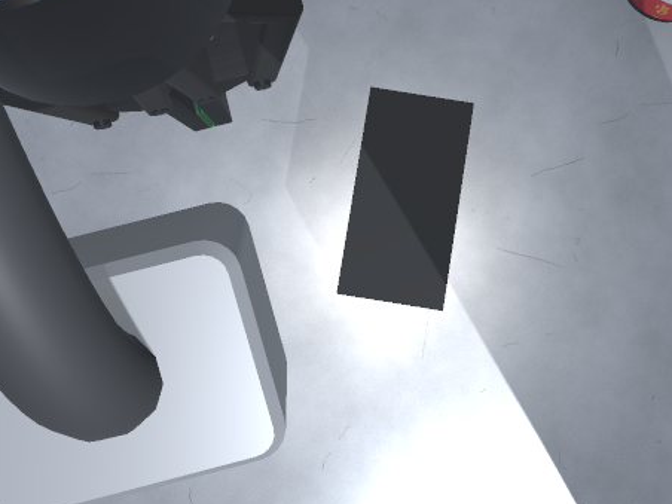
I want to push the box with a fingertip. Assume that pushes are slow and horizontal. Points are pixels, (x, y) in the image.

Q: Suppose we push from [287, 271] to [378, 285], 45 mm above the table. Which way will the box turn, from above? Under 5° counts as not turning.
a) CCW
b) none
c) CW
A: a
